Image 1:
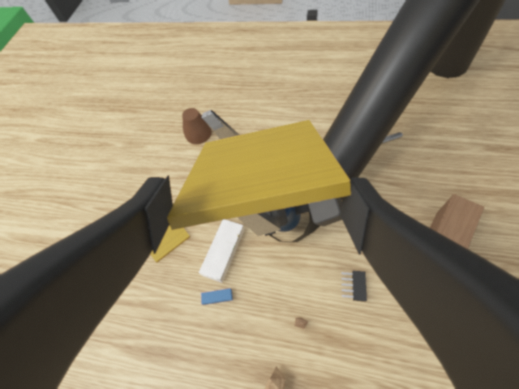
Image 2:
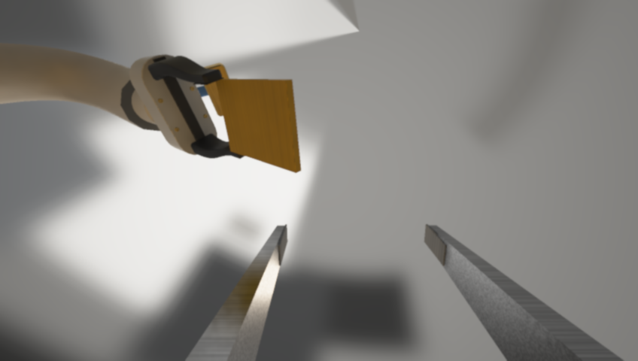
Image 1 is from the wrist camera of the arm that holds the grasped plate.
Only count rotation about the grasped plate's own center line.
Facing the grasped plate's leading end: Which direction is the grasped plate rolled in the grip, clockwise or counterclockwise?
Clockwise
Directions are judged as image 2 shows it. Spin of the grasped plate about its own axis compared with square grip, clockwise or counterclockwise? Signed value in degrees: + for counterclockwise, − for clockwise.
-13
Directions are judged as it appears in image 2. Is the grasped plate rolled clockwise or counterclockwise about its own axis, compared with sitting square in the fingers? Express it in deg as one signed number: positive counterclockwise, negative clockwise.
-13
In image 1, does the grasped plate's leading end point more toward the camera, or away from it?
Away
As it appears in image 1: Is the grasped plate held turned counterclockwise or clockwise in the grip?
Counterclockwise
